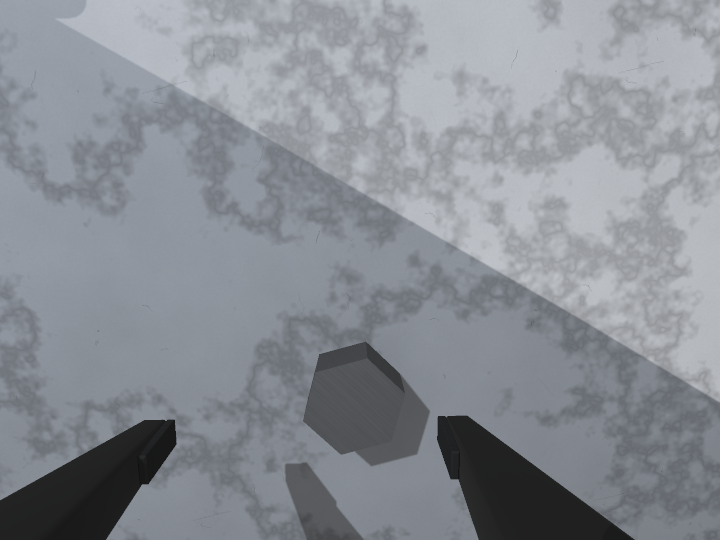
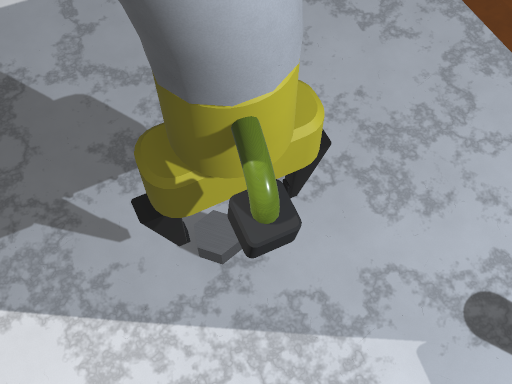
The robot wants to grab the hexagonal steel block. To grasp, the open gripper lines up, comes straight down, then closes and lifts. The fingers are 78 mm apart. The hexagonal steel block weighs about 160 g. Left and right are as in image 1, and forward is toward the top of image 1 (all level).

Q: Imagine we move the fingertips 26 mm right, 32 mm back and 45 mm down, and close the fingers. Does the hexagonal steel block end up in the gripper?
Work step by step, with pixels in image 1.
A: Open fingertips: [288, 446] and [477, 443]
Their height above the table: 8 mm
Way in: clear.
The fingers overlap it by 12 mm from their tips.
They only catch its edge, so the first finger pushes it aside.
Answer: No.

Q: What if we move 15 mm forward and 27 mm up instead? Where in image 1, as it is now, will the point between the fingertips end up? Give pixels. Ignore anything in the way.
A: [294, 429]

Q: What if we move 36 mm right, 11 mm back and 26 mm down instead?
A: [415, 418]

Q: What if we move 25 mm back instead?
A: [308, 503]

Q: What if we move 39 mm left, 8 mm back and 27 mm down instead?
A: [207, 412]

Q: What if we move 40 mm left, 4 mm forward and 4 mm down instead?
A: [176, 412]
